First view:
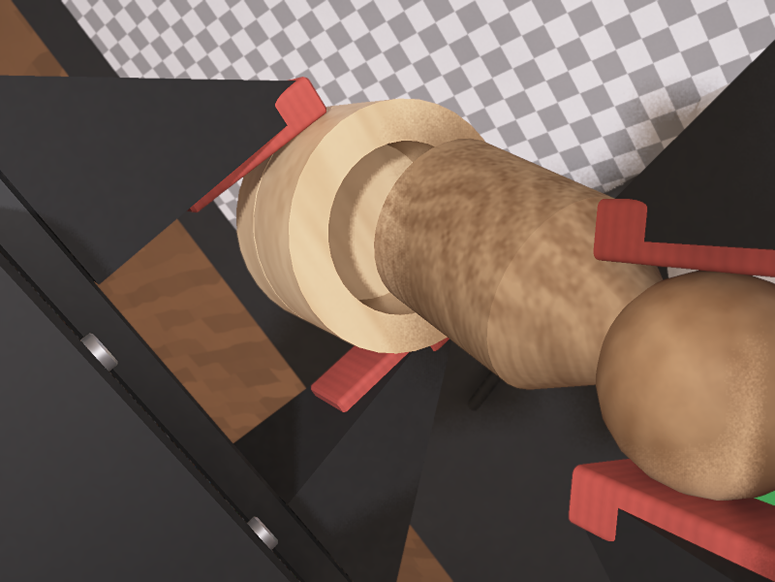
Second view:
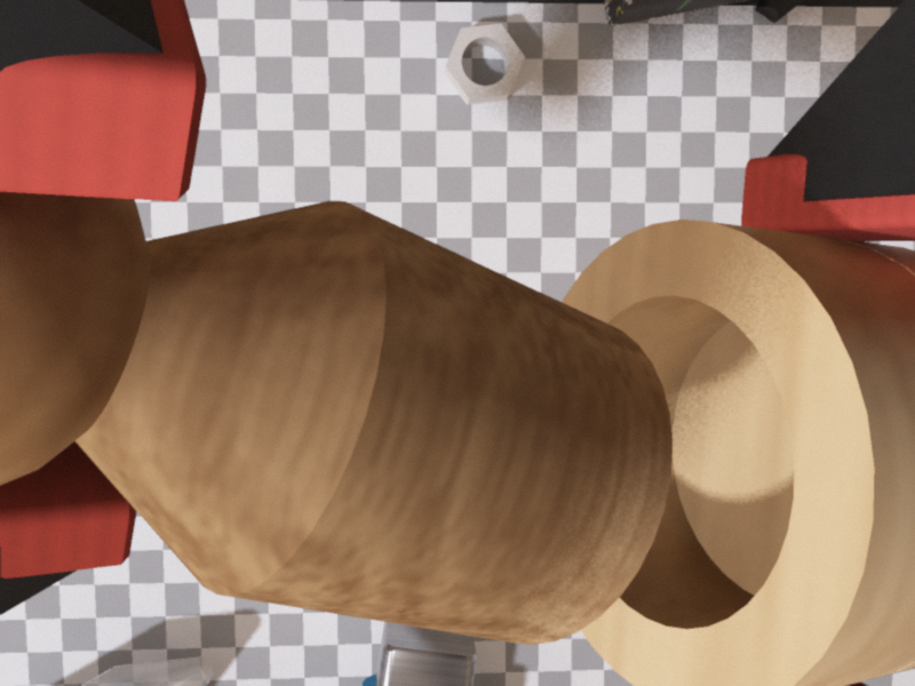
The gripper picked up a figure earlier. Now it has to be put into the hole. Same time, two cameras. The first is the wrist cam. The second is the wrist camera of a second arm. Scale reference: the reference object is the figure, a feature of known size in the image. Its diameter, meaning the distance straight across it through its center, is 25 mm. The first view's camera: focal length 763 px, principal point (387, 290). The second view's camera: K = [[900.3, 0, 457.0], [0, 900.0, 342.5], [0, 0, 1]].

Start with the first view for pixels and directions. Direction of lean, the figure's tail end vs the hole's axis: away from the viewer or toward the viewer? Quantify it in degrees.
Away, 8.9°
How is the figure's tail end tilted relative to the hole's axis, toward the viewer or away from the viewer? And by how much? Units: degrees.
Away, 8.9°
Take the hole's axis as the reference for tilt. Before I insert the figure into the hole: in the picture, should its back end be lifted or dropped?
Lifted
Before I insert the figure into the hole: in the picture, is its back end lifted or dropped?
Dropped
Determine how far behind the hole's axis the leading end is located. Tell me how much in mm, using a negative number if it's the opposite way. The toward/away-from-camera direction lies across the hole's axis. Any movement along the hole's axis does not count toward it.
0.0
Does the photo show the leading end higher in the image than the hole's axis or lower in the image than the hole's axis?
Higher
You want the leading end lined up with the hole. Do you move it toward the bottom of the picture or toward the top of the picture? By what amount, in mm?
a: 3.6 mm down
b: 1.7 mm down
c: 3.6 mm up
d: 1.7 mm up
b
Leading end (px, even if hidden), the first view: (447, 224)
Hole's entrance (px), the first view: (407, 229)
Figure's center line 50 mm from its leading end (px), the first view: (771, 417)
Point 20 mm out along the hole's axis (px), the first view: (485, 243)
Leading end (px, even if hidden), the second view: (545, 474)
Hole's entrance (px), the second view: (660, 458)
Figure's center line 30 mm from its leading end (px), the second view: (174, 359)
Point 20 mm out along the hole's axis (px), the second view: (444, 468)
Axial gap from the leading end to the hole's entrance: 10.4 mm
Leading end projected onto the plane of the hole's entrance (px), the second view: (649, 469)
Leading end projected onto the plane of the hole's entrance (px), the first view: (409, 218)
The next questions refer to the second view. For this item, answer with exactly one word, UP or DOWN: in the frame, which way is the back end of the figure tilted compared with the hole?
UP
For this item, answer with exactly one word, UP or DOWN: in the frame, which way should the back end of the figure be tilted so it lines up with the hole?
DOWN
